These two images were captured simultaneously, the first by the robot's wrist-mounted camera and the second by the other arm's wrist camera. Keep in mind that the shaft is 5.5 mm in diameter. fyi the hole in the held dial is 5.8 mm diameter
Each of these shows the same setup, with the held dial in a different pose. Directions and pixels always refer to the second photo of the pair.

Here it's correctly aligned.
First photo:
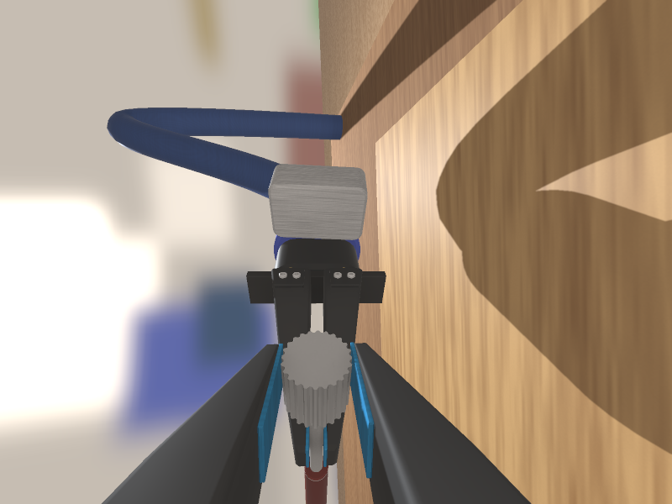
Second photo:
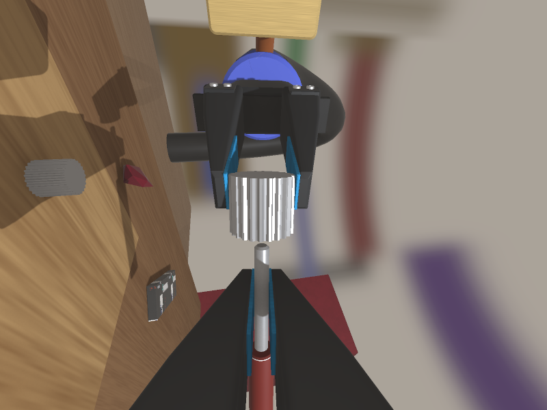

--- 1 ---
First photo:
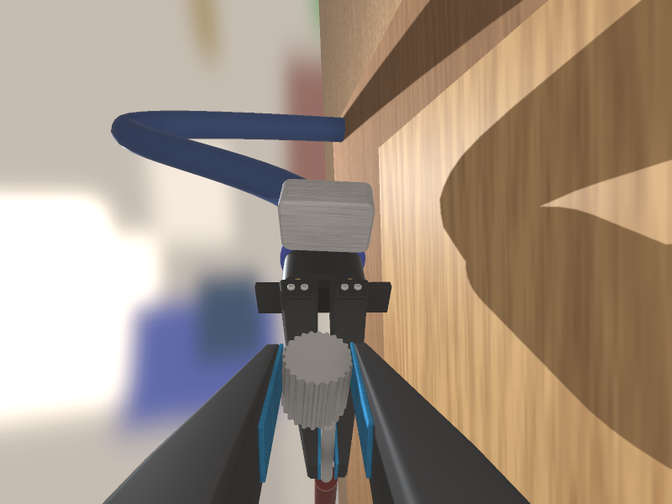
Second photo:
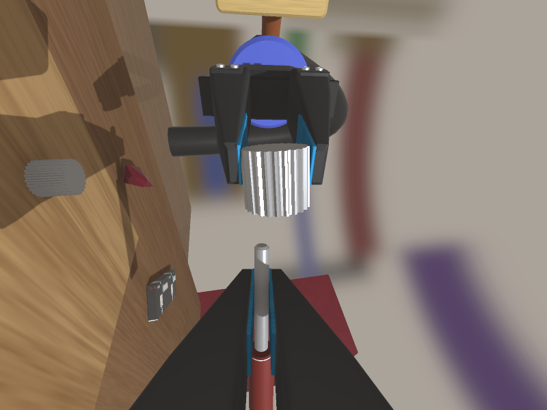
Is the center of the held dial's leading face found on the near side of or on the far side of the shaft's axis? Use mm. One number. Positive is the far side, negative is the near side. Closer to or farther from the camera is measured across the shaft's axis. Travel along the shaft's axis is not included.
0

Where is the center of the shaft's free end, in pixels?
(261, 245)

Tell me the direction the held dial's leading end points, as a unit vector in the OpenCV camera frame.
[0.05, 0.94, 0.34]

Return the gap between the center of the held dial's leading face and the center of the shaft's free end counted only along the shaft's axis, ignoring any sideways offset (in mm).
15 mm
